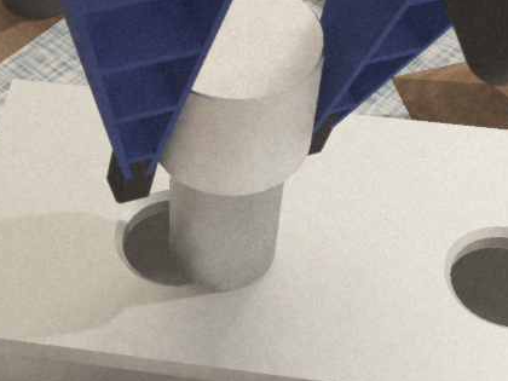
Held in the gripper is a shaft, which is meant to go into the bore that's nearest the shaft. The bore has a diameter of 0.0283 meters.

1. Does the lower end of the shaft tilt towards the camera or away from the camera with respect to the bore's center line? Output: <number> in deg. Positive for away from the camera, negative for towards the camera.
0

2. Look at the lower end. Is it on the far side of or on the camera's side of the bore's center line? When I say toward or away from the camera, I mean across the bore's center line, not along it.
camera's side

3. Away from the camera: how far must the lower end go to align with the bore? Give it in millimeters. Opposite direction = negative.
3

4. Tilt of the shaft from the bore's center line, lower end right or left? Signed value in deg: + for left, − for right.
0

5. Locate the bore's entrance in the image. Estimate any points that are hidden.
(175, 236)

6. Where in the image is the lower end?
(222, 247)

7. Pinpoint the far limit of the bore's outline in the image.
(177, 195)

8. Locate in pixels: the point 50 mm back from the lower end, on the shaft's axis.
(230, 114)

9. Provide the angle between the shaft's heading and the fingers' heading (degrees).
12 deg

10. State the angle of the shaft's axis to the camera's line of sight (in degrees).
37 deg

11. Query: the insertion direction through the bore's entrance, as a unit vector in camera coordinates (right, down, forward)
[0.03, 0.59, 0.81]

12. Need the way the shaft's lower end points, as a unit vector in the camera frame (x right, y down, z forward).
[0.03, 0.59, 0.81]

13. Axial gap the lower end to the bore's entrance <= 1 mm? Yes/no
yes

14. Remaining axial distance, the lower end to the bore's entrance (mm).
0 mm

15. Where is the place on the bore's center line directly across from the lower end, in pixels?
(175, 236)

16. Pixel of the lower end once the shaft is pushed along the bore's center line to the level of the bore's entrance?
(222, 247)
